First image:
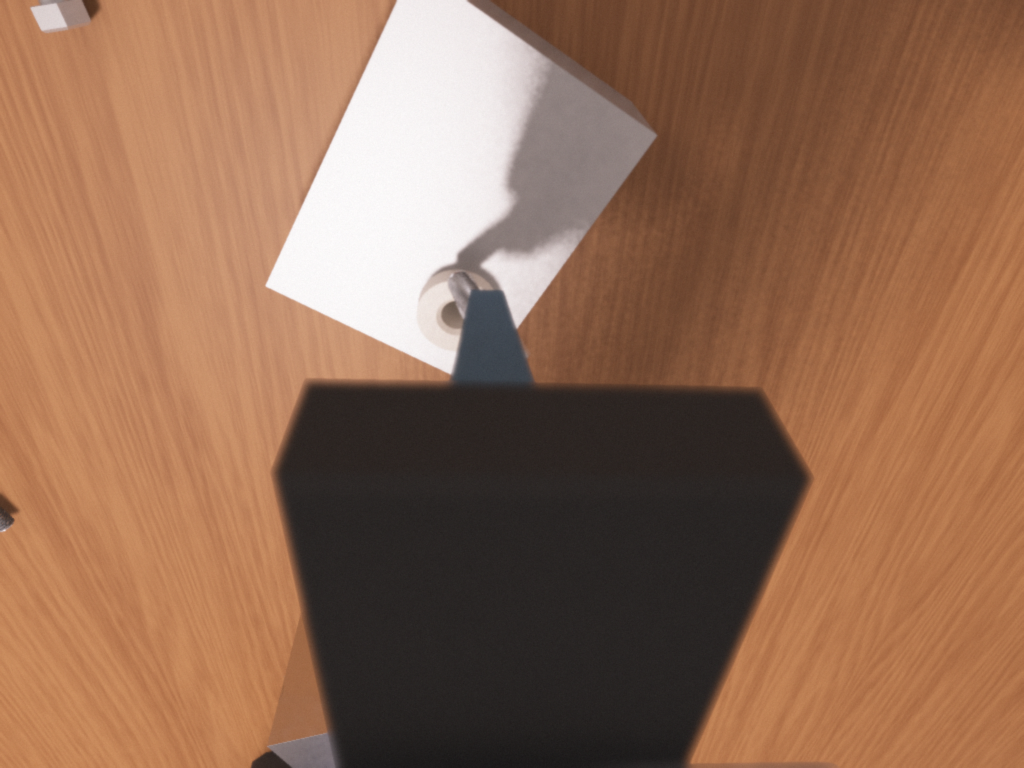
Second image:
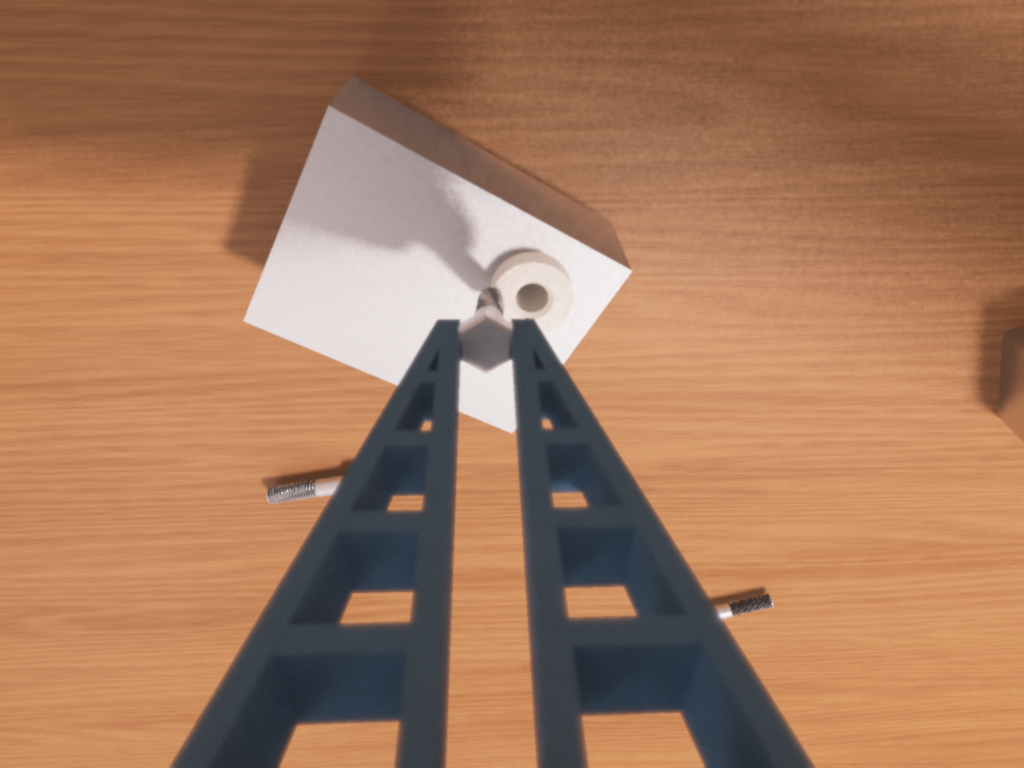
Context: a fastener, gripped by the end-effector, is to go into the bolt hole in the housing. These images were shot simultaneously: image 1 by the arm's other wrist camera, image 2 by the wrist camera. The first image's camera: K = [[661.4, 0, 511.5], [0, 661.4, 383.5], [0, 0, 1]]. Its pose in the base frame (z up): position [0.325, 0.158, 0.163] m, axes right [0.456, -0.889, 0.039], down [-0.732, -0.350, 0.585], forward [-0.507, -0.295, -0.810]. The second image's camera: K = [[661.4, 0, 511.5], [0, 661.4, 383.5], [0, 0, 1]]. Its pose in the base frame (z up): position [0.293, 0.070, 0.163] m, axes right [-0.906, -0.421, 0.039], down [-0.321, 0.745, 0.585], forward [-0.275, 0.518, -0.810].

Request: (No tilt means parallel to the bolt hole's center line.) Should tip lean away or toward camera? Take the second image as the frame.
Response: toward
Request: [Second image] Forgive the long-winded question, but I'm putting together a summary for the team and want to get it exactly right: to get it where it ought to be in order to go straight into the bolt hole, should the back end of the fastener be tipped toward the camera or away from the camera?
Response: Away
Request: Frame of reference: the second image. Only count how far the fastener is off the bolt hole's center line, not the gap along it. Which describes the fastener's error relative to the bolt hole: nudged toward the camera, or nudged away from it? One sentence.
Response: It's nudged toward the camera.
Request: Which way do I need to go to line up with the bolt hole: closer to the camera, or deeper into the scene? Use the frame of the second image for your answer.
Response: Deeper into the scene.
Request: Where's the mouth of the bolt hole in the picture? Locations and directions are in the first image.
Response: [457, 317]
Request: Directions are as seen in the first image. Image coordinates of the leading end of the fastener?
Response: [460, 282]
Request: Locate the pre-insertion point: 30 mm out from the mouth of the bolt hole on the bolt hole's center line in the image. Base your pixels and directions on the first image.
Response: [452, 397]
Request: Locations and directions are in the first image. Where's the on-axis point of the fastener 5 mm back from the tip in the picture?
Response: [465, 292]
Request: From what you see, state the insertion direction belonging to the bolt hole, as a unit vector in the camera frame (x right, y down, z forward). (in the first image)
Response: [-0.04, -0.59, 0.81]
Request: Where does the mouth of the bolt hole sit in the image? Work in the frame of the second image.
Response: [532, 300]
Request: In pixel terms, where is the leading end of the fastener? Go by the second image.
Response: [491, 299]
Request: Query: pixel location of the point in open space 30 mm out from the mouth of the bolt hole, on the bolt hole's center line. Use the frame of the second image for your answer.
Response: [542, 378]
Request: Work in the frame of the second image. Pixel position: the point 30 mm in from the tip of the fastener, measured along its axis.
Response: [485, 341]
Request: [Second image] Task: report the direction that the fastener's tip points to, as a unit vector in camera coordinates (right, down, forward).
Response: [0.00, -0.36, 0.93]
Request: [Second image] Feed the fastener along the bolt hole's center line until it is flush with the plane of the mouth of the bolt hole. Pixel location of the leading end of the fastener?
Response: [491, 298]
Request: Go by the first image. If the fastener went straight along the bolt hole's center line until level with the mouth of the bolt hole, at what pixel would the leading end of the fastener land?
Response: [460, 280]
